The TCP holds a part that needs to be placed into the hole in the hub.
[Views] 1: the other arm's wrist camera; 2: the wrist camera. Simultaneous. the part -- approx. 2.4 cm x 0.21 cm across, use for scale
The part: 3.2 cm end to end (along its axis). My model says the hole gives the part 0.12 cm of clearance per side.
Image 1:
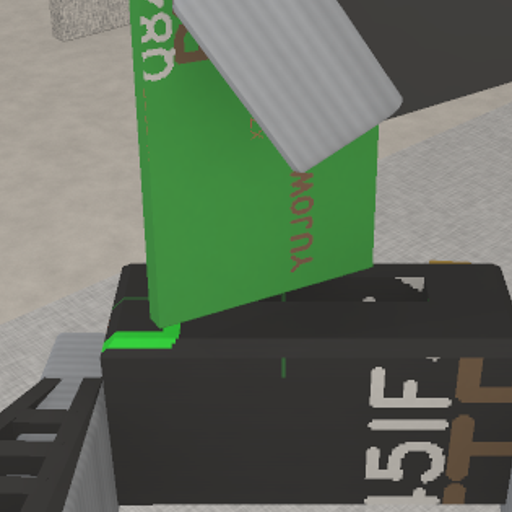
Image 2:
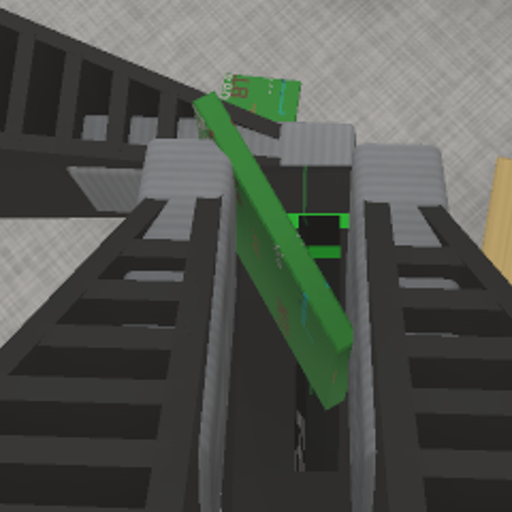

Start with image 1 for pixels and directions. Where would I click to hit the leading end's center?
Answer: [266, 293]

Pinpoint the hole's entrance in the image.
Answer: [299, 289]

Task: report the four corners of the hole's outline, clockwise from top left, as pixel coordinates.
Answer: [174, 277], [424, 277], [429, 301], [170, 301]

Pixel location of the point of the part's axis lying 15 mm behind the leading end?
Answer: [265, 149]

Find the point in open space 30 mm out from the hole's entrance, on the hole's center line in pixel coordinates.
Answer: [302, 5]

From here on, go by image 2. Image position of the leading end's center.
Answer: [275, 301]

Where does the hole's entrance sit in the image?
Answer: [317, 338]

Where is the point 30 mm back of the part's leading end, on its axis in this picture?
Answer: [273, 222]

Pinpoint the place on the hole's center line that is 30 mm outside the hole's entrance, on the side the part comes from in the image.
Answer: [290, 269]

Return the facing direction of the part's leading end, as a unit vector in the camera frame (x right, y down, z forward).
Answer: [0.03, 0.38, 0.93]

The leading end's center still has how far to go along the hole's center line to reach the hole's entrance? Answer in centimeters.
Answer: 0.24 cm

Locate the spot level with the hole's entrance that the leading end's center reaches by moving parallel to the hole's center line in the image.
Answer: [278, 306]

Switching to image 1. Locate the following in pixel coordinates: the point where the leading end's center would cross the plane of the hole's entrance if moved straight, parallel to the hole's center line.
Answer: [267, 313]

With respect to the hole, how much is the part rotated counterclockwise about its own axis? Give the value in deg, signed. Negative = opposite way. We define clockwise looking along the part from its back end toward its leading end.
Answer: 31

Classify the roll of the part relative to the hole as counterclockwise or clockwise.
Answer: counterclockwise

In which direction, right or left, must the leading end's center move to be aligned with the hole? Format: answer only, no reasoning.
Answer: right

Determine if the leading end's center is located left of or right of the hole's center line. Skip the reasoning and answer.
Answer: left

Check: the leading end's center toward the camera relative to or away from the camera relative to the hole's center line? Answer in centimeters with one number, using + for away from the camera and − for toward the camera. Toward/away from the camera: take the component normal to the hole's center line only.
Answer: -0.42

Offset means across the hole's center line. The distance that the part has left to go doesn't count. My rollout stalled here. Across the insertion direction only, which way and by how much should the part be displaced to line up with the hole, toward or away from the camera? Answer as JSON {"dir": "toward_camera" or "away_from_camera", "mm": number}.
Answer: {"dir": "away_from_camera", "mm": 4.2}

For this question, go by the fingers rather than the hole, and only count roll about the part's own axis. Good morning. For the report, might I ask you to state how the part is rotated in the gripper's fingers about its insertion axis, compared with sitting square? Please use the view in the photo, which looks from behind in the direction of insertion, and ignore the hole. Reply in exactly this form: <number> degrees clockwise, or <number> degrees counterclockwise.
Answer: 31 degrees counterclockwise

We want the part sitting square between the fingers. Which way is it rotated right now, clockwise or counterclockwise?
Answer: Right now it's rotated counterclockwise, by 31°.
